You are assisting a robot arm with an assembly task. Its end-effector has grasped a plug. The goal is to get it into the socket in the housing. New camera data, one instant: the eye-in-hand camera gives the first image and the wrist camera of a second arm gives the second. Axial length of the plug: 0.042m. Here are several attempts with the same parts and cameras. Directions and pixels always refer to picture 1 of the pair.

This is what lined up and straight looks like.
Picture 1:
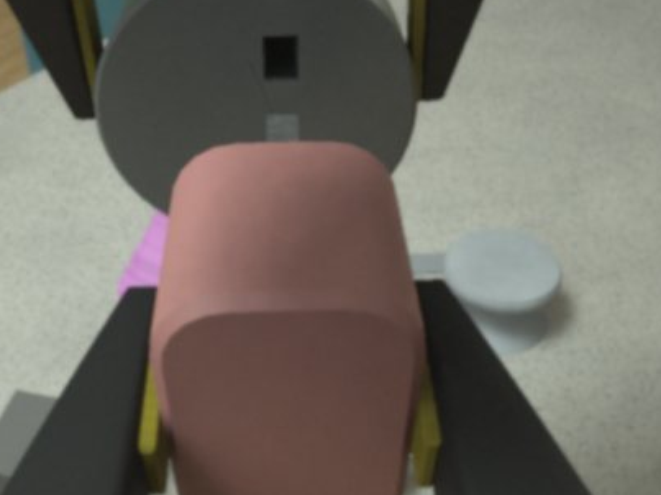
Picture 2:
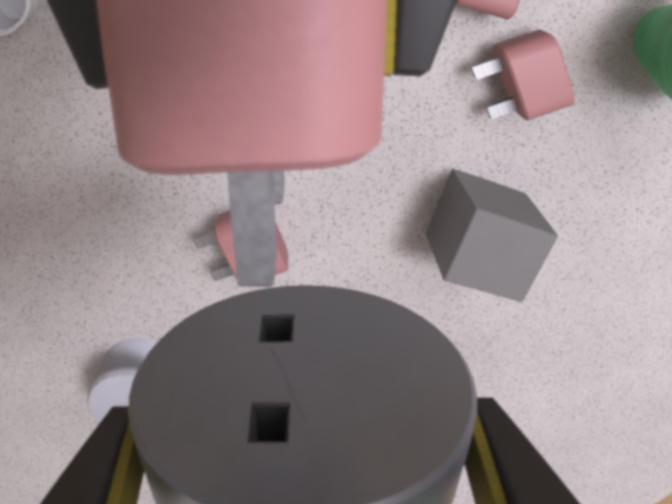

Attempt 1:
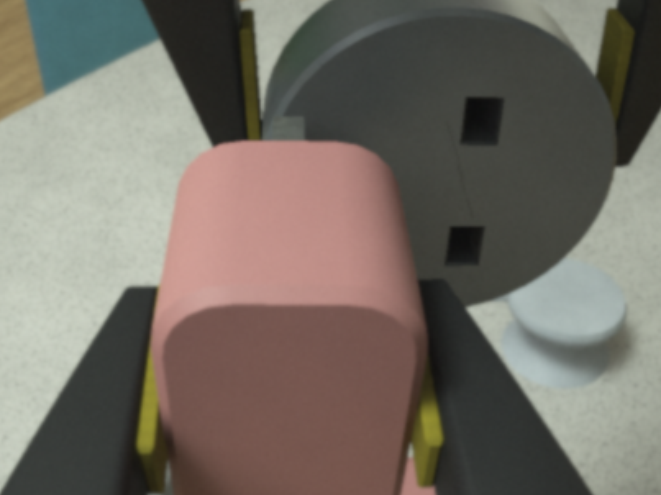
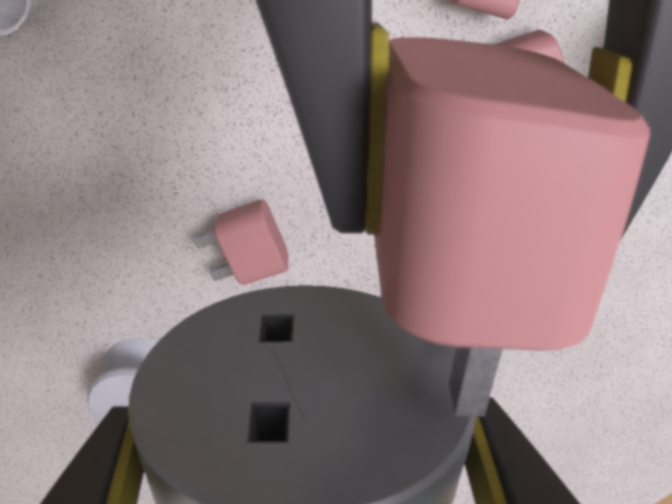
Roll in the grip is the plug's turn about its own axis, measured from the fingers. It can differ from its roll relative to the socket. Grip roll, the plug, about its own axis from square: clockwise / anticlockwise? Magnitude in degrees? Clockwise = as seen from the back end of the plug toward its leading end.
clockwise, 2°
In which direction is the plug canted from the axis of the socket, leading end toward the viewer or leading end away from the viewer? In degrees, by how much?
away, 1°
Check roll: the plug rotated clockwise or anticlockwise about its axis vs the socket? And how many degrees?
clockwise, 1°
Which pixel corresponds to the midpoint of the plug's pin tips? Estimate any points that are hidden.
(287, 203)
